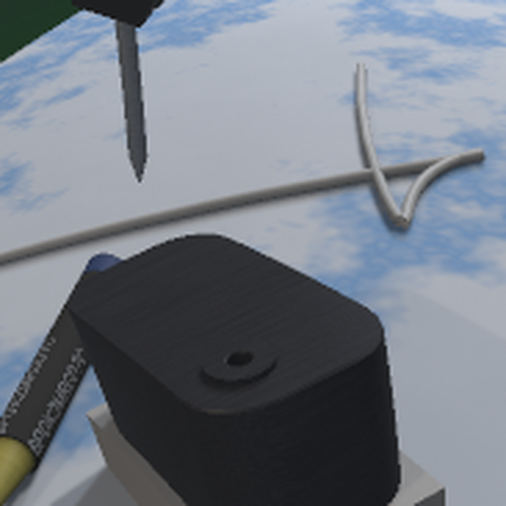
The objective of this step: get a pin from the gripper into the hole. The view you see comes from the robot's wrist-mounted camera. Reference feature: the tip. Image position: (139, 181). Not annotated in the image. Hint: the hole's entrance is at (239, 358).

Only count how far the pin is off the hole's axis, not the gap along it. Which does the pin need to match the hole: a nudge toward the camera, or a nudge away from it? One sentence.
It needs a nudge away from the camera.
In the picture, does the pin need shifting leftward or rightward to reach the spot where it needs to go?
It needs shifting rightward.
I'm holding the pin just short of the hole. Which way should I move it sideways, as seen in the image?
Right.
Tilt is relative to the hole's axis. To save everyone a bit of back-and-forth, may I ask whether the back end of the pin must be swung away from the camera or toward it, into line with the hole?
Away
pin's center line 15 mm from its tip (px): (130, 73)
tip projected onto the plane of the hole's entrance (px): (216, 406)
